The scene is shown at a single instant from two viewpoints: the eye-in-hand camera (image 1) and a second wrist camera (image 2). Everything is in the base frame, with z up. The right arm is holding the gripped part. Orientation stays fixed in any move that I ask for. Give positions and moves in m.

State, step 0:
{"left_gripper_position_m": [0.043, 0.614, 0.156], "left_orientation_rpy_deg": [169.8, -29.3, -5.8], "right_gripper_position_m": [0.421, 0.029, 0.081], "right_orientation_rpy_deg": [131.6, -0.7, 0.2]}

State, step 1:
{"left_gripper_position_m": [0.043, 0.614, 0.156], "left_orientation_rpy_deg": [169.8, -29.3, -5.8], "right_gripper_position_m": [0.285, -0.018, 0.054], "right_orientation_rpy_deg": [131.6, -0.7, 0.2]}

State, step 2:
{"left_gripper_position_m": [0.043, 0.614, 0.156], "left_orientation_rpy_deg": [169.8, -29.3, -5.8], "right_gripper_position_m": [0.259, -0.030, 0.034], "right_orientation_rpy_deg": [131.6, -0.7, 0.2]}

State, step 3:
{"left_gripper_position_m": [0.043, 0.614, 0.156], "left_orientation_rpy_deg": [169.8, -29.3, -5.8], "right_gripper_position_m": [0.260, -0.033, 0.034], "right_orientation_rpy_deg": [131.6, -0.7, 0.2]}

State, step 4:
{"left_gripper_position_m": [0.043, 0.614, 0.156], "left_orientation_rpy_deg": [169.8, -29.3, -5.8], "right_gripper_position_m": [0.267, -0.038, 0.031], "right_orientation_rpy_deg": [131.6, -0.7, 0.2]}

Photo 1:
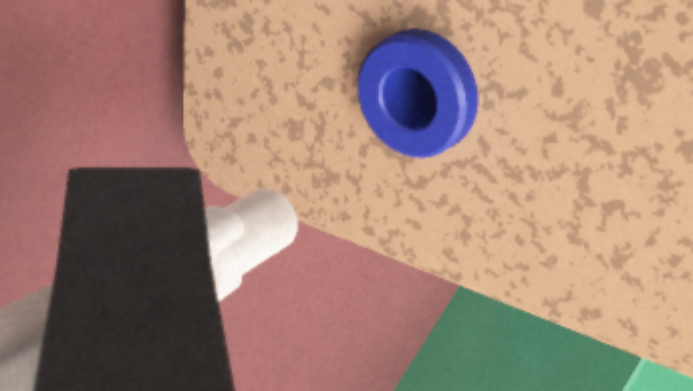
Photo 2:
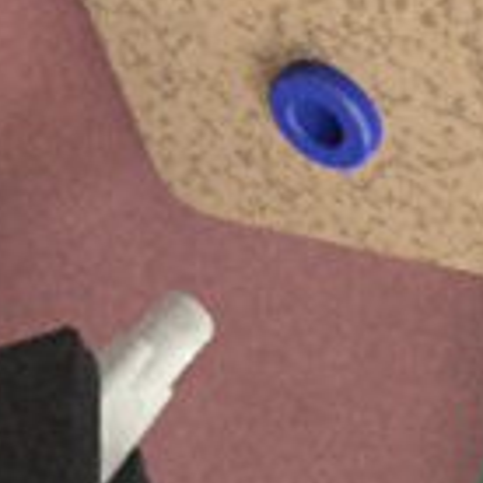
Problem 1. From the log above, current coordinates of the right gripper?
[0.267, -0.038, 0.031]

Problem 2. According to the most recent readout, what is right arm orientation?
[131.6, -0.7, 0.2]

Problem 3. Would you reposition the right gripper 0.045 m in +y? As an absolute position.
[0.267, 0.007, 0.031]
